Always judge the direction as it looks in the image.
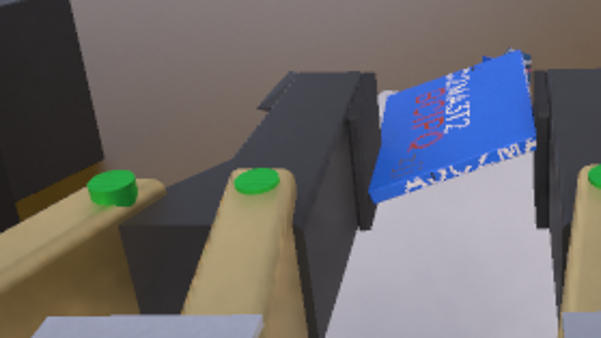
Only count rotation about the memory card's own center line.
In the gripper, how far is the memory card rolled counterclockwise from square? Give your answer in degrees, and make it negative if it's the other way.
19
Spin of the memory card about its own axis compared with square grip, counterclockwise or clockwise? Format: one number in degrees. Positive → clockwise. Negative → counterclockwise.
-19
